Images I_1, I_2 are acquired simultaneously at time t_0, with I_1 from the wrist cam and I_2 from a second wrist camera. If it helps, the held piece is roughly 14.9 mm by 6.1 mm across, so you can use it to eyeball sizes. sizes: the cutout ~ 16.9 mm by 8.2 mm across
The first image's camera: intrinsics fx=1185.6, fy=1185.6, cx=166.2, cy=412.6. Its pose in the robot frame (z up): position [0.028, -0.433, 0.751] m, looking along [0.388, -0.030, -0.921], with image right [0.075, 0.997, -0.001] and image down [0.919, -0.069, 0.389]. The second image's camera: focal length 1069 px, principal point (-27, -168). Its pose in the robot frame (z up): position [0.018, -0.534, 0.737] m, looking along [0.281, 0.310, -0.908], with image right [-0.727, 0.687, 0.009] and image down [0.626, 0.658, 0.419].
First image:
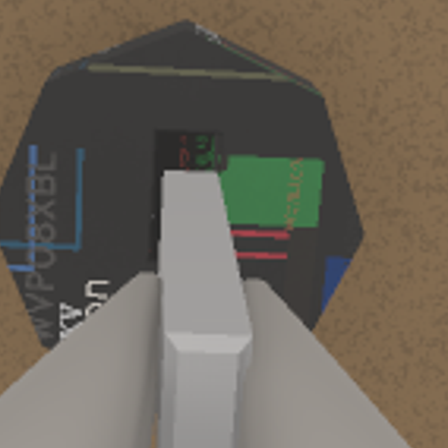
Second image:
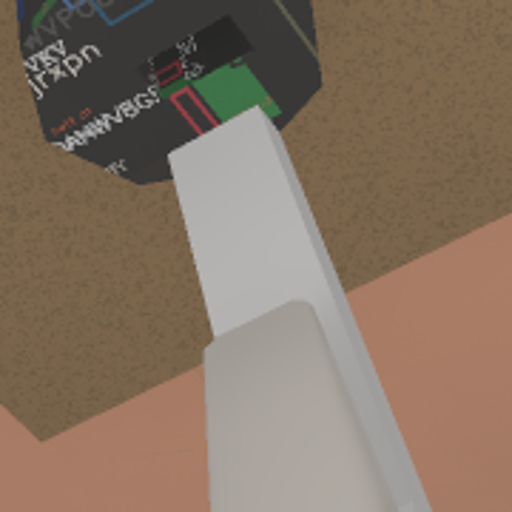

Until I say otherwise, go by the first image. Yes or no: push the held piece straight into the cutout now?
Yes. It's lined up and straight, so push it straight in.
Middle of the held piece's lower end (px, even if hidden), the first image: (186, 234)
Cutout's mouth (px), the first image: (184, 199)
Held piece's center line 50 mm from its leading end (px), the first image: (199, 395)
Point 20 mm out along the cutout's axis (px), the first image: (186, 237)
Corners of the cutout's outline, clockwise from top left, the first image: (156, 131), (220, 134), (211, 263), (150, 260)
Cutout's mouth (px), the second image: (195, 59)
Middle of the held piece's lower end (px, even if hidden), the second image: (221, 138)
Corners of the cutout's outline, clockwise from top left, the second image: (136, 68), (228, 15), (254, 50), (163, 101)
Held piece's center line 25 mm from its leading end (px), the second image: (267, 277)
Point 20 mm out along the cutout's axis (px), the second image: (222, 145)
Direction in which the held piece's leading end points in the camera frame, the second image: [-0.01, -0.42, 0.91]
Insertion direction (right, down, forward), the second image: [-0.01, -0.42, 0.91]
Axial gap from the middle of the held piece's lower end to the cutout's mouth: 18.6 mm
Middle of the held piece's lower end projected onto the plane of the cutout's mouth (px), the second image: (195, 59)
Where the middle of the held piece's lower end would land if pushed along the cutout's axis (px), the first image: (184, 198)

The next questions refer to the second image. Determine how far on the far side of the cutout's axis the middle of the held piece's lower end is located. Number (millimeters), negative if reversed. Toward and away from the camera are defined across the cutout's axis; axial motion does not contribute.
0.0
